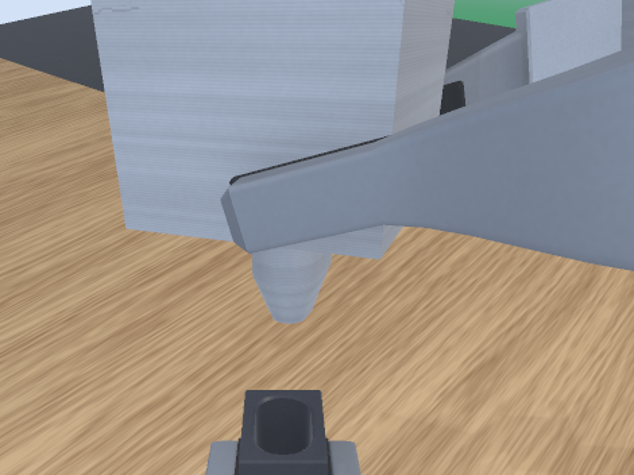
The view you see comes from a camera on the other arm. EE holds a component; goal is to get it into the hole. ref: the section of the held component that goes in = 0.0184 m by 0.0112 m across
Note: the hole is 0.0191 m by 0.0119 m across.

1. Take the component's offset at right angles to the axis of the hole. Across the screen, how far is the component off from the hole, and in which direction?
1.7 mm to the right
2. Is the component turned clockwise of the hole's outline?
Yes.
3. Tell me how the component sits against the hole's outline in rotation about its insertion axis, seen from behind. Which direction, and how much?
Clockwise, 21 degrees
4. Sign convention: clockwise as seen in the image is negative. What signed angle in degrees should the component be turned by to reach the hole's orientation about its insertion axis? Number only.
21
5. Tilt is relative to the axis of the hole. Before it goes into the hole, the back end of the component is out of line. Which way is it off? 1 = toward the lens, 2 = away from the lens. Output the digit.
2
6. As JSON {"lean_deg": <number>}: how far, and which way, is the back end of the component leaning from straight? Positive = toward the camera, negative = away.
{"lean_deg": -3}
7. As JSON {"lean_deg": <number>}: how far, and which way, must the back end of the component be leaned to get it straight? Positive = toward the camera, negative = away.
{"lean_deg": 3}
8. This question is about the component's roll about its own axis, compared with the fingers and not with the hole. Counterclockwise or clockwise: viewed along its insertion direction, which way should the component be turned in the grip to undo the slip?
It should be turned counterclockwise in the grip.
